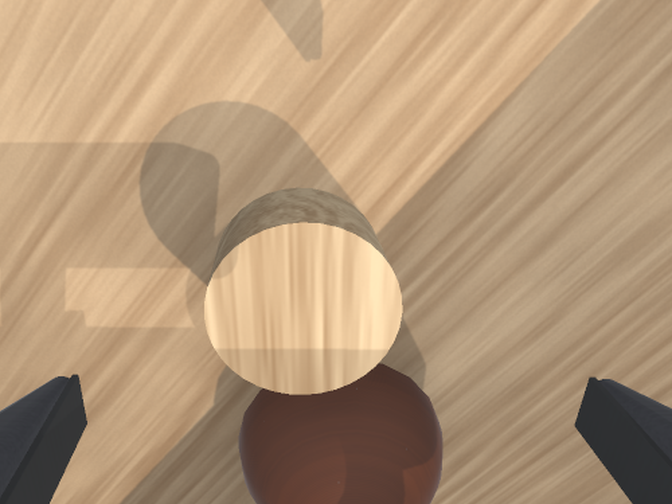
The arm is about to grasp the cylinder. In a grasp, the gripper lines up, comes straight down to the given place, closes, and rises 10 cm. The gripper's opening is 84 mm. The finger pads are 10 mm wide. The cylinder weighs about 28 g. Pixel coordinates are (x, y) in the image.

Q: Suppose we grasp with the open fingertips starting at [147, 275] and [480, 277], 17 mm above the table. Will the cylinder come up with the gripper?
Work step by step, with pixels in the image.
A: Way in: clear.
The fingers overlap it by 9 mm from their tips.
Width at the pads: 46 mm
Once gripped, the pads press on it about 5° from head-on.
Weight: about 28 g
Center of mass: [300, 289], 6 mm horizontally from the middle of where it's gripped
The pads can hold that.
Answer: Yes
